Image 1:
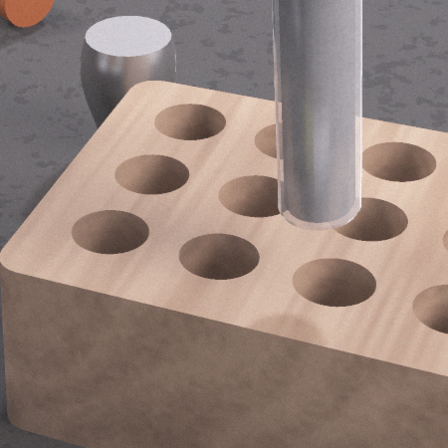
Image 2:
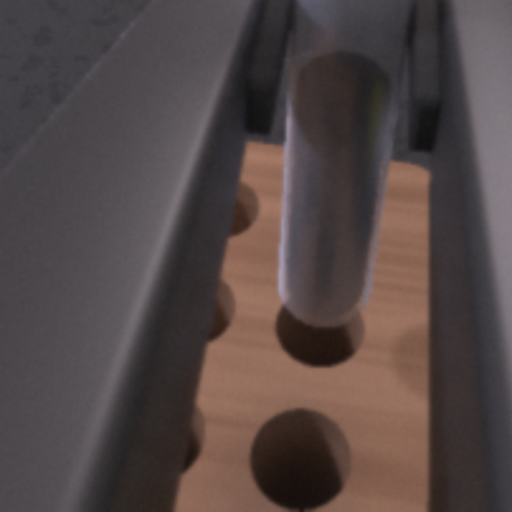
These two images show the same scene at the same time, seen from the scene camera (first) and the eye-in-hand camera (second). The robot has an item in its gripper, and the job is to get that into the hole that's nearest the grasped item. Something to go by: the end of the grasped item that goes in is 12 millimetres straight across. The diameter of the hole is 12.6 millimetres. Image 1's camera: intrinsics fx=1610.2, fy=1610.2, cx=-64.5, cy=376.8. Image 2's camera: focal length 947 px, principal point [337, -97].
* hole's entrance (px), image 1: [334, 282]
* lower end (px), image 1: [319, 210]
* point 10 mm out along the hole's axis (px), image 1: [340, 227]
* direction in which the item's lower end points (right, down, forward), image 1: [0.15, 0.79, 0.60]
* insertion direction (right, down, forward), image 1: [0.07, 0.77, 0.63]
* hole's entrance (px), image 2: [320, 326]
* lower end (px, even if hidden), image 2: [324, 288]
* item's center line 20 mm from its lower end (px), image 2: [334, 191]
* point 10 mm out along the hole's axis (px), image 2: [324, 279]
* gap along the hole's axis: 12.4 mm
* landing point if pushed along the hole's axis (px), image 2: [318, 347]
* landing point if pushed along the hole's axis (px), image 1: [313, 278]
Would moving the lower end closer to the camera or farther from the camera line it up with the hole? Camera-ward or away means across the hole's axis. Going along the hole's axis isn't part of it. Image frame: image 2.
farther
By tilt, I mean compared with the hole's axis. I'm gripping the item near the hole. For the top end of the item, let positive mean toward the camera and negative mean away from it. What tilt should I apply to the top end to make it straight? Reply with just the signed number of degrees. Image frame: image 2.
-5
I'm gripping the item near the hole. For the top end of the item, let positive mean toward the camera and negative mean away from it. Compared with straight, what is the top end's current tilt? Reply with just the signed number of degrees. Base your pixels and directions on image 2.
5
